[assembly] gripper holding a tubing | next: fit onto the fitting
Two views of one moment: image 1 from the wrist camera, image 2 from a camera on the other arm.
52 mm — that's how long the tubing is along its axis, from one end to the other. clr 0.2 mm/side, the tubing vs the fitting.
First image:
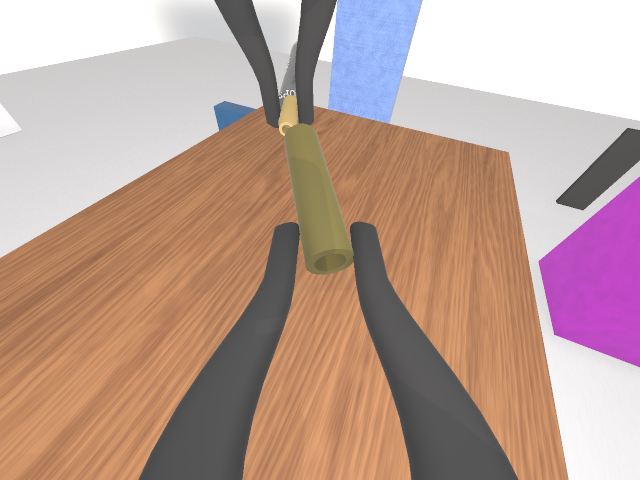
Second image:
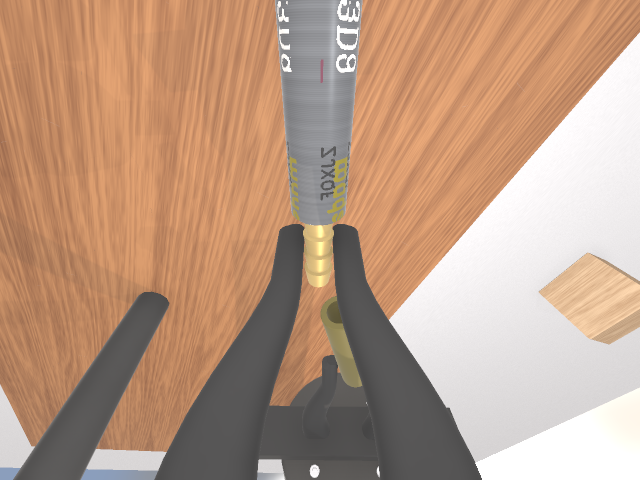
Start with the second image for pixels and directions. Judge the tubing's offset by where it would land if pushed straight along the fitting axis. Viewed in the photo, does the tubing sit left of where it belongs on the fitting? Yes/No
No

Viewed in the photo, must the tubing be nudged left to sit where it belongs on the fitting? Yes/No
Yes

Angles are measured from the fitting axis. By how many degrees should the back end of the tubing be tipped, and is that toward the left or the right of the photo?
11°, toward the left.

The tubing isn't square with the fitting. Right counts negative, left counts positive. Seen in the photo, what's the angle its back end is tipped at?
-11°

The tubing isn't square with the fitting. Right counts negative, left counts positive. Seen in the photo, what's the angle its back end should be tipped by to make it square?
11°

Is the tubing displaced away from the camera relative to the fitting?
No

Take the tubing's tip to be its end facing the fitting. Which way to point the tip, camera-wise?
Away from the camera.
